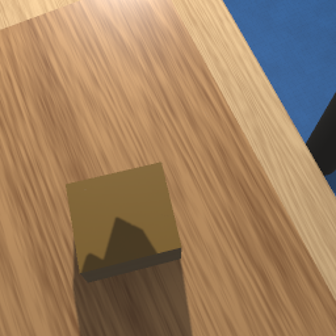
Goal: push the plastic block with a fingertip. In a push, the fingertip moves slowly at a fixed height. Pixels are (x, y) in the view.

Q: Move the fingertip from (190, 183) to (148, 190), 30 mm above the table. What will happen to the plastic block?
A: It slides, and turns counterclockwise by about 20° (seen from above).
